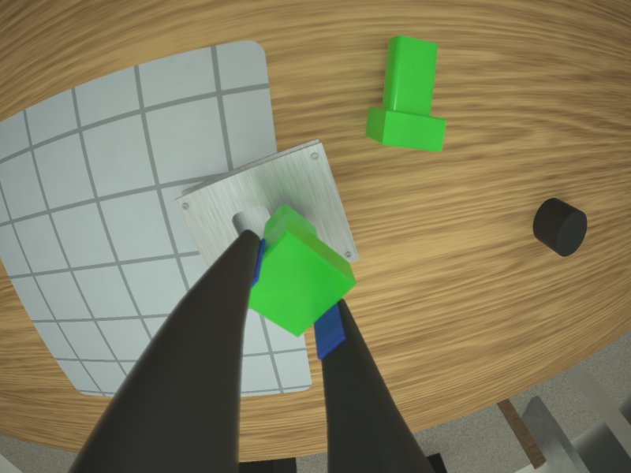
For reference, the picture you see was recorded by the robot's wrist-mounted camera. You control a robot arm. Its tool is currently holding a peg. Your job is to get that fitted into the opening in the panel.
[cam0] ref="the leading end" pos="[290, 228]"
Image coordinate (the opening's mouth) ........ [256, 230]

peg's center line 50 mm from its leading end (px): [292, 280]
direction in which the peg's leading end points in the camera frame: [-0.08, -0.41, 0.91]
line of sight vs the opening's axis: 24 degrees
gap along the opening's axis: 10.2 mm
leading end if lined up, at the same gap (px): [254, 238]
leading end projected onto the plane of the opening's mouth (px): [289, 221]
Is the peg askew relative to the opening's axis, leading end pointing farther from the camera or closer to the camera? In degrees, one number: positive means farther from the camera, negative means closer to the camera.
0
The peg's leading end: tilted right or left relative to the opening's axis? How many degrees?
right, 1 degree
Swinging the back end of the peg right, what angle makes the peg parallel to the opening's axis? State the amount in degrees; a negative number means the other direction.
1
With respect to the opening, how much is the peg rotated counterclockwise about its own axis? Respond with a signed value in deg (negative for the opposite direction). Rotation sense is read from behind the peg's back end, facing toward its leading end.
29
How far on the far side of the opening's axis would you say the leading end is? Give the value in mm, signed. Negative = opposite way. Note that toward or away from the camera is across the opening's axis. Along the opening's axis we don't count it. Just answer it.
-6.6
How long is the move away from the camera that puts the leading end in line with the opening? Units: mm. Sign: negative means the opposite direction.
6.6
